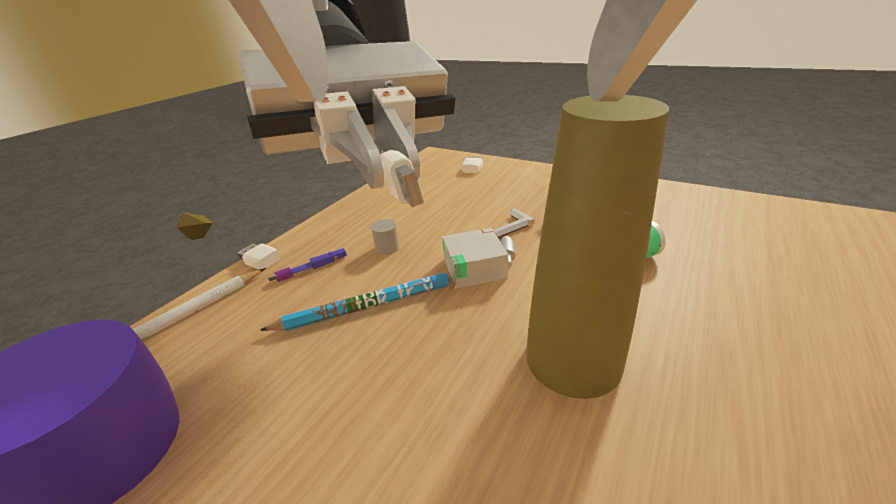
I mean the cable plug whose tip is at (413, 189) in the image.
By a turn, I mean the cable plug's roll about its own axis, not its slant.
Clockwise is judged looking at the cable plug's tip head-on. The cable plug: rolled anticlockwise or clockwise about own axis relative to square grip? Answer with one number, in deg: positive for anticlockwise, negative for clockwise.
12
